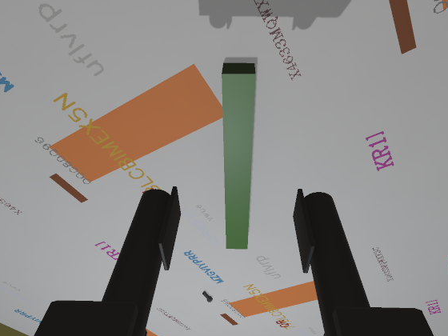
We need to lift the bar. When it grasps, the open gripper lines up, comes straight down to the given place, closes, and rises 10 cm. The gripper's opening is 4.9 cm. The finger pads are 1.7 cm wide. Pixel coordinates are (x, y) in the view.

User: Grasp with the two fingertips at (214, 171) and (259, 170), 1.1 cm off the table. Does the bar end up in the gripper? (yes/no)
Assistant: yes
